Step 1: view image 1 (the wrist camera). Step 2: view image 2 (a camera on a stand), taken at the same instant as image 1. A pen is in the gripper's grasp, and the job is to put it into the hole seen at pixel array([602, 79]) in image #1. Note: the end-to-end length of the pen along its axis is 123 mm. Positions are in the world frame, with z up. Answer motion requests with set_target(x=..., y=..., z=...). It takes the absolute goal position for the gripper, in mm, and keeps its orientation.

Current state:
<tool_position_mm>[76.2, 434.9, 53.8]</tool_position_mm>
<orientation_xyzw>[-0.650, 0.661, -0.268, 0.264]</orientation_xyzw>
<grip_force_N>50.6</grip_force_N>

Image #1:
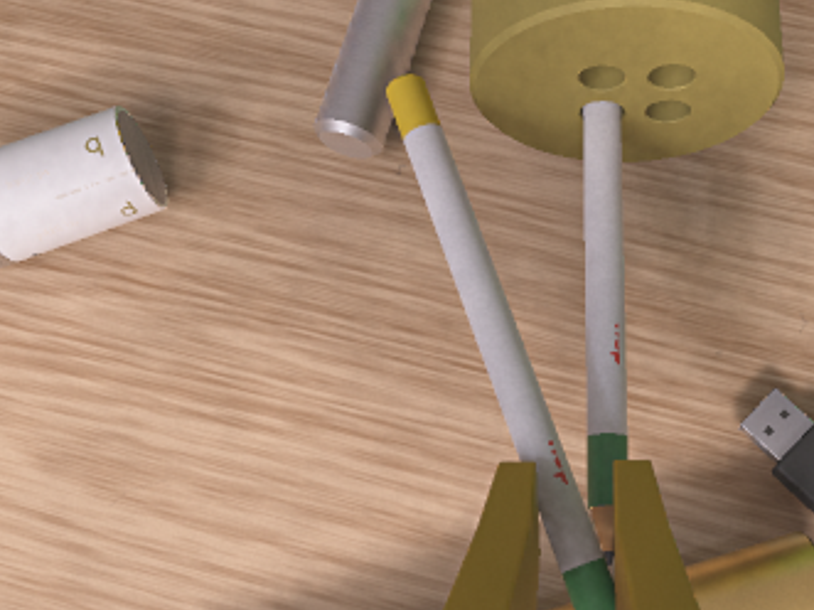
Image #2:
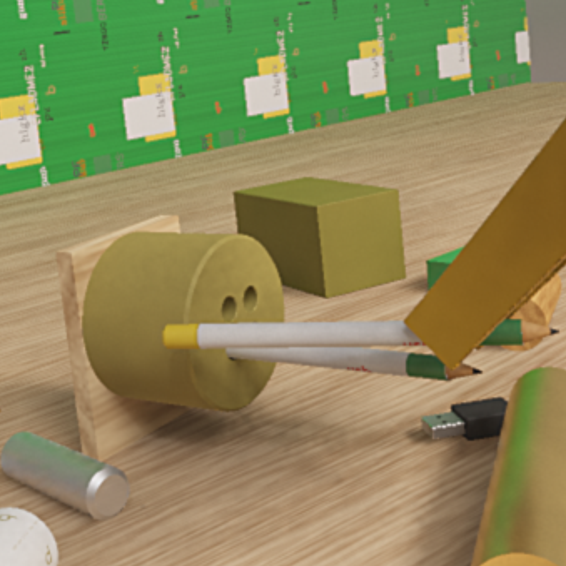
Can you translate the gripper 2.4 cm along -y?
set_target(x=76.2, y=410.9, z=53.8)
